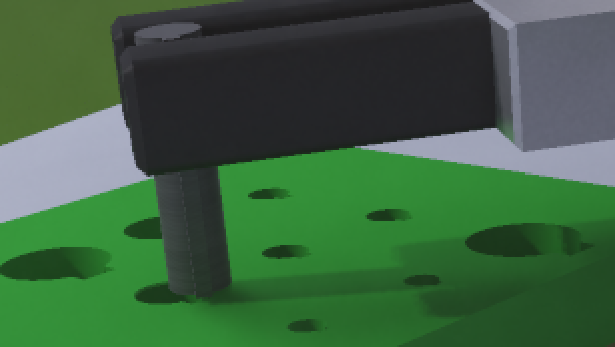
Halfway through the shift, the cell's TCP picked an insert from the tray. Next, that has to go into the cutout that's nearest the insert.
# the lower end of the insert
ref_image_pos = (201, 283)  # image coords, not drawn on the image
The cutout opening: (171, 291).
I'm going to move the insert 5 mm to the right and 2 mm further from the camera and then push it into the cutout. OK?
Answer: Not yet. That move goes the wrong way. Swing the insert's tail end 2° further from the camera, pivoting on its bottom. Turn it 36° anticlockwise, as seen from its tail end. Move the insert 5 mm to the left and 2 mm further from the camera. Then guide it straight in.

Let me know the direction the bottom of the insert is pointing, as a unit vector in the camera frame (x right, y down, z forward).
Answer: [0.10, 0.91, 0.39]

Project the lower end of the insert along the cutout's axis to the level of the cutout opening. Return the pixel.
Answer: (201, 292)
